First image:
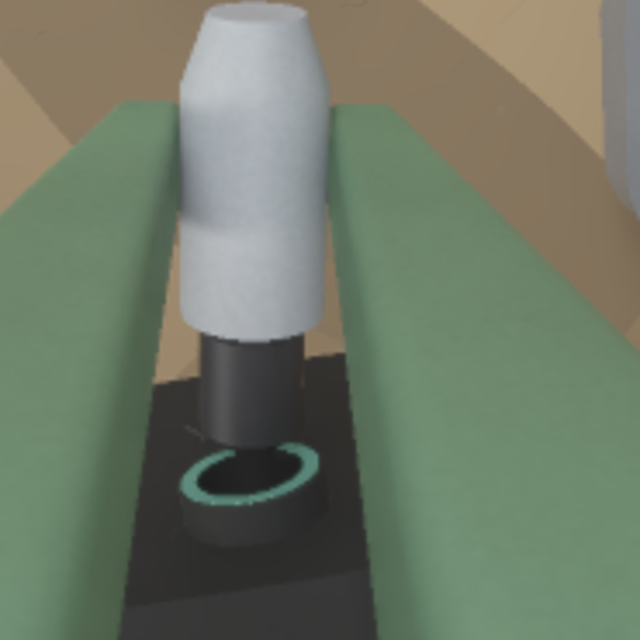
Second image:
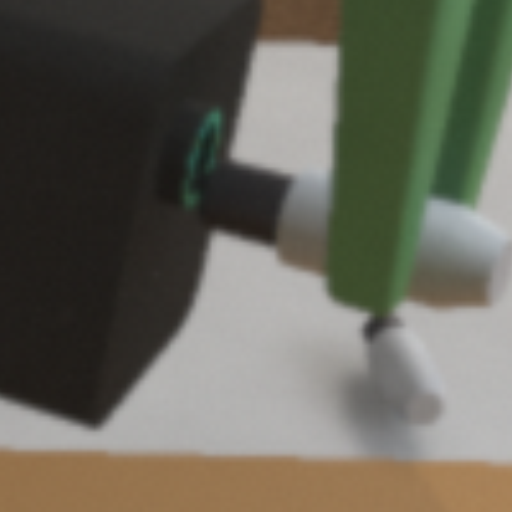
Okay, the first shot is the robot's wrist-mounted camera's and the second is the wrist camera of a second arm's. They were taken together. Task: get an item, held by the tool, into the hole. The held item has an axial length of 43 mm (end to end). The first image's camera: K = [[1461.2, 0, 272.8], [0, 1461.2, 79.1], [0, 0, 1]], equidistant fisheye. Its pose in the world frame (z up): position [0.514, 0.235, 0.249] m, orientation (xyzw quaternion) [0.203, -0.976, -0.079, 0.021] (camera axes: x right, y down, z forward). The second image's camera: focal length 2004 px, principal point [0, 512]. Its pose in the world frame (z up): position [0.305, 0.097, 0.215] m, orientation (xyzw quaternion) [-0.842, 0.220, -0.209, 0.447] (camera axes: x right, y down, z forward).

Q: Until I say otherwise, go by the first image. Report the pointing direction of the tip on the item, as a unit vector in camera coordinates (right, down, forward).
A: [-0.02, 0.97, 0.25]
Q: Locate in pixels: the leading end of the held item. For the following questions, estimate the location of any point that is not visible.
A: [250, 436]
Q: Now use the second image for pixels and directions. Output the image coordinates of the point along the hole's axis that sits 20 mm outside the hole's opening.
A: [339, 198]
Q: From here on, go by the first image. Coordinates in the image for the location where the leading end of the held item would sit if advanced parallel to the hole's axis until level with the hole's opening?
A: [254, 454]
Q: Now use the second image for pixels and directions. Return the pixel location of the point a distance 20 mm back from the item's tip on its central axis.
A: [338, 227]
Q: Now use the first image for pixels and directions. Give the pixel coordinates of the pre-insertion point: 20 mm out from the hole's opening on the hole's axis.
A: [210, 283]
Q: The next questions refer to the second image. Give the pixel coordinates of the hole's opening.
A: [202, 159]
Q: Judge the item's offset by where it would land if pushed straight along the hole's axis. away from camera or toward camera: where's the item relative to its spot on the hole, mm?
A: away from camera, 1 mm
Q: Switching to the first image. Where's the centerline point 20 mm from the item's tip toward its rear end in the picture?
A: [253, 252]
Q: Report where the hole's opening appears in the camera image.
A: [249, 472]
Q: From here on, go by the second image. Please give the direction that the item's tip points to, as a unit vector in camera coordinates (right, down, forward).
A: [-0.84, -0.31, 0.44]
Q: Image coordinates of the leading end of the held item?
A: [209, 191]
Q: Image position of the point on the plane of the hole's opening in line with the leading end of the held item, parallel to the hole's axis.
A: [195, 187]
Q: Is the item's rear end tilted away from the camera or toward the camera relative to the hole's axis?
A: toward
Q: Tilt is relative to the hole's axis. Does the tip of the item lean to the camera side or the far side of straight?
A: It leans to the far side, by 13°.
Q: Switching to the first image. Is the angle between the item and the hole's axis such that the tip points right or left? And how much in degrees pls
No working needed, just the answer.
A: 11° left
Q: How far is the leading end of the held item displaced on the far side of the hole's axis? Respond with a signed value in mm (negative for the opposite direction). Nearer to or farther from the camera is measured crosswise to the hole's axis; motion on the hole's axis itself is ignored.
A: 4
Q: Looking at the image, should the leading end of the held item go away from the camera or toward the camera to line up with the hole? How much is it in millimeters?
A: 4 mm toward
